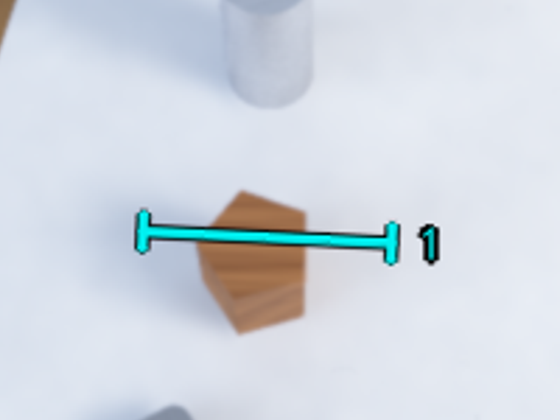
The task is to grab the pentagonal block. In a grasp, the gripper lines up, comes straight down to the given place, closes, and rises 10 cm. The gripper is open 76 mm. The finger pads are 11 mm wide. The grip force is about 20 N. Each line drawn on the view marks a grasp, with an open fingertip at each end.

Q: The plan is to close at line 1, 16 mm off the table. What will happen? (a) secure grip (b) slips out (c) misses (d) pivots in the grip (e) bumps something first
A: a
